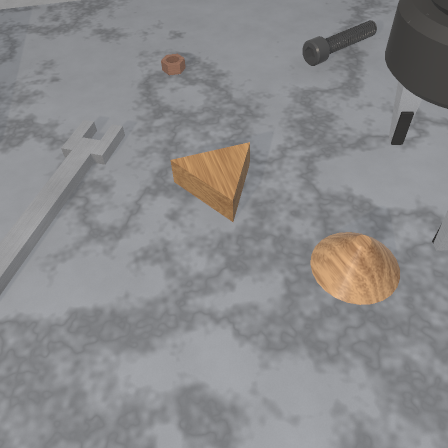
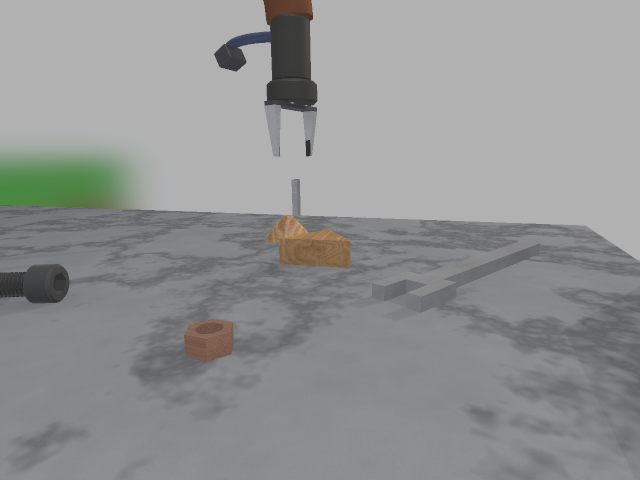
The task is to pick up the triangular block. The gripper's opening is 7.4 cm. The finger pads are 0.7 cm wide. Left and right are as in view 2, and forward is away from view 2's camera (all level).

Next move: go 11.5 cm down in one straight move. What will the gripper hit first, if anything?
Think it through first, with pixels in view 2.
Path of the gripper's tip: (293, 156) to (296, 235)
Height above the table: 11.4 cm to -0.1 cm
After 8.8 cm, a finger hits the cone at (282, 220).
Answer: The cone
